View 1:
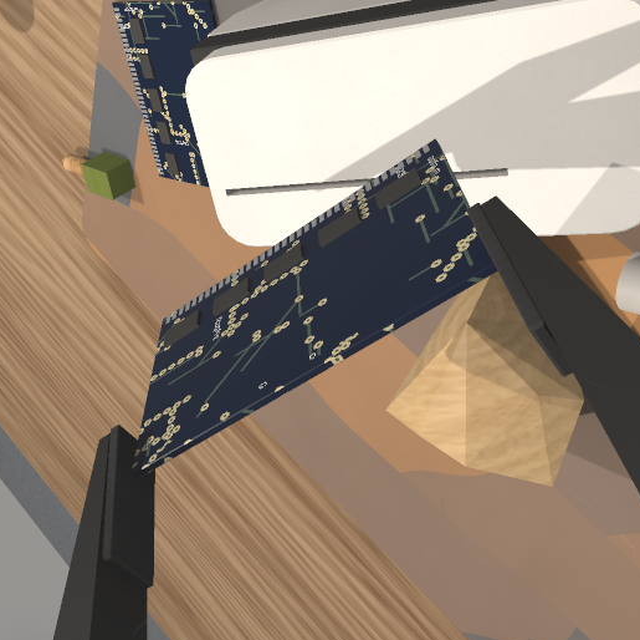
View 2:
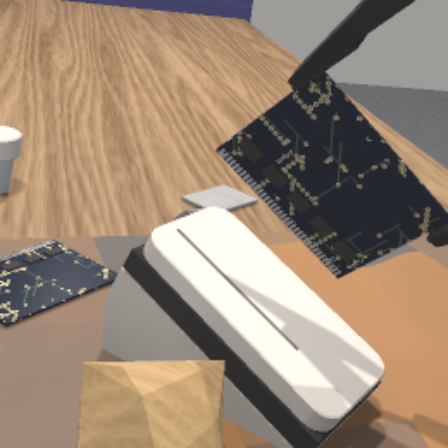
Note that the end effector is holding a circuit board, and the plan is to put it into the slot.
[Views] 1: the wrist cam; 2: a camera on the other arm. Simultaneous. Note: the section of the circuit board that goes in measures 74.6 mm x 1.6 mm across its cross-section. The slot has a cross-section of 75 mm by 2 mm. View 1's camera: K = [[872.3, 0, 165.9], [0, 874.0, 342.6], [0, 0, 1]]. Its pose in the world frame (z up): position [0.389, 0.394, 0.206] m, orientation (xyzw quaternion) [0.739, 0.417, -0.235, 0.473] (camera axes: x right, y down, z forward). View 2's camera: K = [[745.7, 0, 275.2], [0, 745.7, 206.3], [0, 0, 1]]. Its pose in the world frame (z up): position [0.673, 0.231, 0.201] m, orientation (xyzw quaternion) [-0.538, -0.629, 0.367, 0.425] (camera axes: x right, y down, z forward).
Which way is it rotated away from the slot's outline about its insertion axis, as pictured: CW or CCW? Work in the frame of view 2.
CCW
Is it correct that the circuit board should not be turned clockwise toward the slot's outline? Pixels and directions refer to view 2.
No
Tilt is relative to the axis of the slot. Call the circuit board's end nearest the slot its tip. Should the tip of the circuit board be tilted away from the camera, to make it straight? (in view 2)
No
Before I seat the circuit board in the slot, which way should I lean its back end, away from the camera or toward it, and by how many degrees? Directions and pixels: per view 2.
Away from the camera, by 7 degrees.
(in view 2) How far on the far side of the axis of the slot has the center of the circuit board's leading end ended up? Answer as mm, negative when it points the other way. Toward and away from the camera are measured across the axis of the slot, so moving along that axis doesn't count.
+5.5
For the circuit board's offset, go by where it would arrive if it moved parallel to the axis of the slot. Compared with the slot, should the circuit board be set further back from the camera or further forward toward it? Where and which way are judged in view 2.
Further forward
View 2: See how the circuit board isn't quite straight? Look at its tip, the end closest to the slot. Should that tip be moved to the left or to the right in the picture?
Right
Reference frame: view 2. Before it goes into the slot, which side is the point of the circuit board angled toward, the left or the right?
It's angled toward the left.
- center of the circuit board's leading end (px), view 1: (290, 237)
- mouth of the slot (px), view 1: (355, 183)
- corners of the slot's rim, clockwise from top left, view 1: (229, 189), (502, 168), (502, 176), (230, 195)
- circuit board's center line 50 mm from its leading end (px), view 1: (296, 356)
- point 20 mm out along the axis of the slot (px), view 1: (331, 218)
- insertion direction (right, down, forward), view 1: [0.44, -0.56, 0.71]
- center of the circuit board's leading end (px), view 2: (278, 215)
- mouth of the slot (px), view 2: (235, 287)
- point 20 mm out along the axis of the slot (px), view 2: (256, 255)
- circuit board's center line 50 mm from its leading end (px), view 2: (372, 157)
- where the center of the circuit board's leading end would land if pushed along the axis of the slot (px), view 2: (237, 279)
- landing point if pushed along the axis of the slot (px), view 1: (340, 167)
